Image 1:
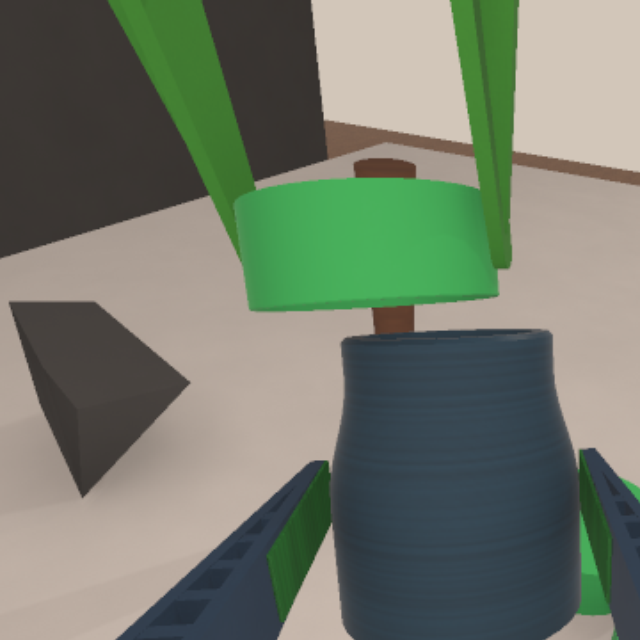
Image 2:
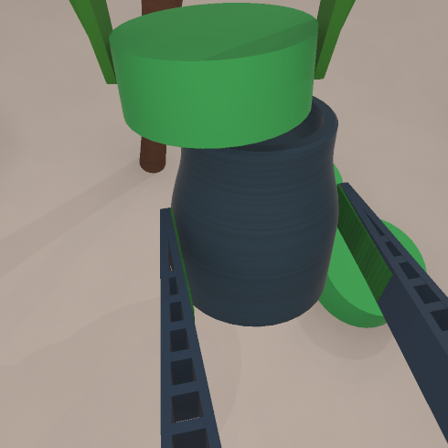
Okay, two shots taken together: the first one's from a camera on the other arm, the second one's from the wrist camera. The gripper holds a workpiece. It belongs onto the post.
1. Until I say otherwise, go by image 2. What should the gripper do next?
Tilt the workpiece's rear end 2.1° right, pivoting on its leading end. Move the workpiece 12.8 mm right and 9.7 mm away from the camera. Then slide it straight on.

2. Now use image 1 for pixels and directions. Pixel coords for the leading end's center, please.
(379, 303)

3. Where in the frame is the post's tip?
(448, 333)

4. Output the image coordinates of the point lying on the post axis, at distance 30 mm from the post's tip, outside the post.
(441, 204)

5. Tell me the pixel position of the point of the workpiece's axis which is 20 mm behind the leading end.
(370, 213)

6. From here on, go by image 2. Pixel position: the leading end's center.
(216, 104)

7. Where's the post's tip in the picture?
(257, 114)

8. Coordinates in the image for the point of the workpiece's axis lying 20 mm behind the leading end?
(212, 32)

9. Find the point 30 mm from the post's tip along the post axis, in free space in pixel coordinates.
(262, 13)

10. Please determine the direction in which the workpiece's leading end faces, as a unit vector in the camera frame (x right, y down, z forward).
[0.06, 0.78, 0.63]

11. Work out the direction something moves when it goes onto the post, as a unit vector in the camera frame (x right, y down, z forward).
[0.03, 0.77, 0.64]

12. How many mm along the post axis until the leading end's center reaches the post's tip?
7.6 mm

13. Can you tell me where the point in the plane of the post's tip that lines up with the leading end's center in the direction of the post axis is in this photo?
(216, 127)

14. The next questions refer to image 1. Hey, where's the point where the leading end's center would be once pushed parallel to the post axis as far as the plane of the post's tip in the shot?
(382, 337)

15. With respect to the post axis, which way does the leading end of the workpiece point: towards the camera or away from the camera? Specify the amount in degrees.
towards, 1.2°

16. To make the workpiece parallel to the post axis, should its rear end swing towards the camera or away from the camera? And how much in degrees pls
towards, 1.2°
